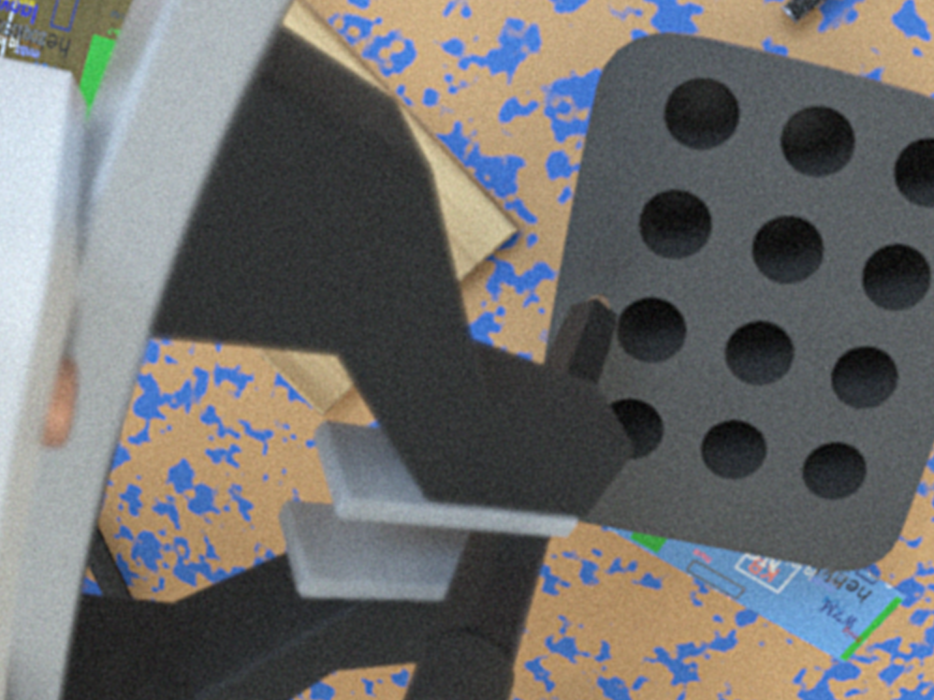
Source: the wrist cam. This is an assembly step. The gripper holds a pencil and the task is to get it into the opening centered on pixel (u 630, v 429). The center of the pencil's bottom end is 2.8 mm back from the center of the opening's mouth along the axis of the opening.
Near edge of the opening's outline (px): (638, 399)
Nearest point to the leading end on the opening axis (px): (629, 435)
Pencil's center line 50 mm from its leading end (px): (543, 447)
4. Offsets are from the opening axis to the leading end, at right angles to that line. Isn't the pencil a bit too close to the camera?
Yes
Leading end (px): (602, 295)
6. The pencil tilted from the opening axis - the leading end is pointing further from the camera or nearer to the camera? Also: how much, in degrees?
Nearer, 4°
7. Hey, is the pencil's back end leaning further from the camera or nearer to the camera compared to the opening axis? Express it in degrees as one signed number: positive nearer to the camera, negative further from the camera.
-4
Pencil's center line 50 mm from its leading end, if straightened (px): (555, 422)
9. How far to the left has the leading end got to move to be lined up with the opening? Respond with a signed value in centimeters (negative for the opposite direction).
-0.98
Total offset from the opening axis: 2.43 cm
